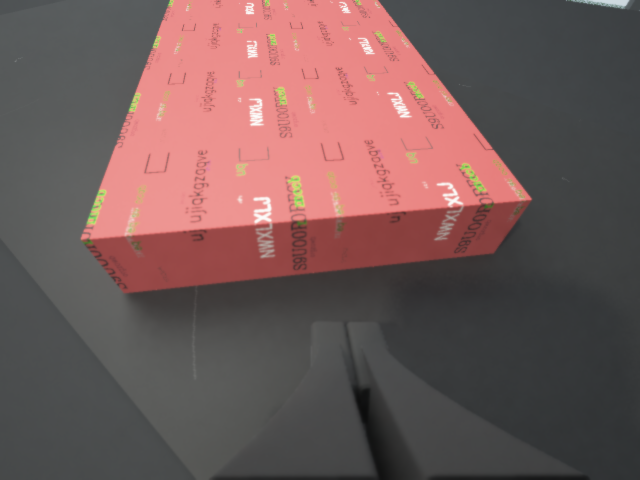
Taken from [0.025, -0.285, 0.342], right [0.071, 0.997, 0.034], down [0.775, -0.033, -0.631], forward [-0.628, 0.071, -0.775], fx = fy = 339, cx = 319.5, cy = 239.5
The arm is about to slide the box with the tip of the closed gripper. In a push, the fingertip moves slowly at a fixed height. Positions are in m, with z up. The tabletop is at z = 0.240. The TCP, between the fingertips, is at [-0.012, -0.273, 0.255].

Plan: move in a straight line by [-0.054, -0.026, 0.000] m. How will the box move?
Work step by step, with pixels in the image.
The push goes from [345, 336] to [256, 198].
In the image, it goes mostly up.
The center of mass is at [292, 96].
The push's line passes left of the center of mass.
Pushing up, left of the center of mass, turns it clockwise.
Answer: It slides, and turns clockwise by about 10° (seen from above).
